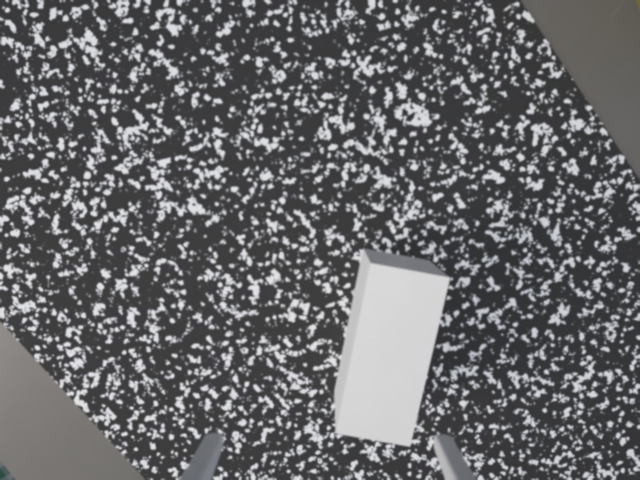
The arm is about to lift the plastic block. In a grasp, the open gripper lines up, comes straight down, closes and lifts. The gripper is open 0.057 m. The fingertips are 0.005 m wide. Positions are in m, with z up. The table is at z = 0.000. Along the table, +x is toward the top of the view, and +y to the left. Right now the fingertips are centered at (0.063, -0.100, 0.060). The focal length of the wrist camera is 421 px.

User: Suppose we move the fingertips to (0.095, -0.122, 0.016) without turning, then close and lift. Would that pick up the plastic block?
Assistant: Yes.

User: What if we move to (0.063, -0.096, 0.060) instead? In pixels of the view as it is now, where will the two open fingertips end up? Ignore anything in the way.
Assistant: (206, 439) and (417, 441)

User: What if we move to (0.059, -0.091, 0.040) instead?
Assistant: (209, 412) and (387, 413)

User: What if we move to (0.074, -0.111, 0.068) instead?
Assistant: (256, 420) and (487, 421)

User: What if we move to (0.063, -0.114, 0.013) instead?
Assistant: (289, 363) and (440, 364)
